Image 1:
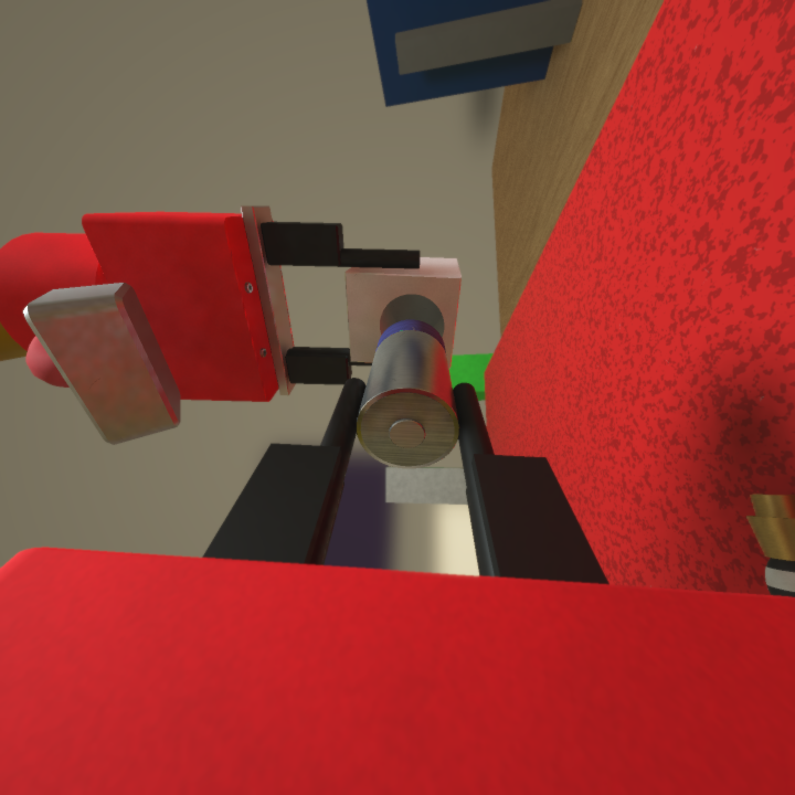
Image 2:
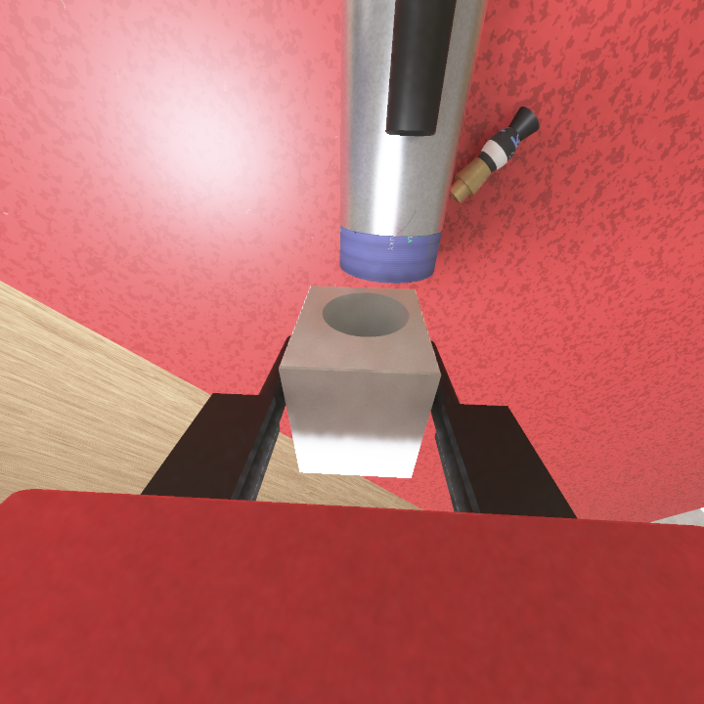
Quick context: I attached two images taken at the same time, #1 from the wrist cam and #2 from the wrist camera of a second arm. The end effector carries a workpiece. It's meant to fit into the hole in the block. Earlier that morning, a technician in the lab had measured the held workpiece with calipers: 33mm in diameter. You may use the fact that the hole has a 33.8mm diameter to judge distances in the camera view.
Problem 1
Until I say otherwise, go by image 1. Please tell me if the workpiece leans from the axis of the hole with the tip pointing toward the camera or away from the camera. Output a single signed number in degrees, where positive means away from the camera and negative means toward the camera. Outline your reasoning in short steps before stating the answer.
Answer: If it were straight, the workpiece would be seen about 24° from end-on
It's seen about 24° from end-on
Its rear end leans 24 - 24 = 0°
So: 0
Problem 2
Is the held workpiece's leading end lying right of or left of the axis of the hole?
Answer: Right
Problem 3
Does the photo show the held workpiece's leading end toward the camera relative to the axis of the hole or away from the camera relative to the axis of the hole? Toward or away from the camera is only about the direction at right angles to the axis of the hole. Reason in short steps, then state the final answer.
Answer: Image 1: tip at (410, 352), hole at (411, 327)
Image 2: tip at (386, 267), hole at (365, 312)
Let g be the gap along the axis, d the offset away from image 1's camera, and s the offset to the right in image 1
s ≈ 2.5 mm
In image 1 it looks 11.7 mm out along the axis: 0.33 g + 0.94 d - 0.02 s = 11.7
In image 2 it looks 16.1 mm out along the axis: 0.87 g - 0.08 d + 0.49 s = 16.1
Solving: g = 17.7 mm, d = 6.3 mm
So: Away
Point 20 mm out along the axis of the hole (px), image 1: (408, 341)
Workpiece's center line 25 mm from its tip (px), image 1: (409, 377)
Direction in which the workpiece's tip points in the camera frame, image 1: [0.06, -0.54, 0.84]
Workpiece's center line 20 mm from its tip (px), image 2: (392, 203)
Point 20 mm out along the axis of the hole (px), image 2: (368, 261)
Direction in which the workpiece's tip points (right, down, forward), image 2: [-0.03, 0.82, 0.57]
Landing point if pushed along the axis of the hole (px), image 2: (382, 310)
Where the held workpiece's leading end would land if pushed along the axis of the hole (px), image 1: (413, 339)
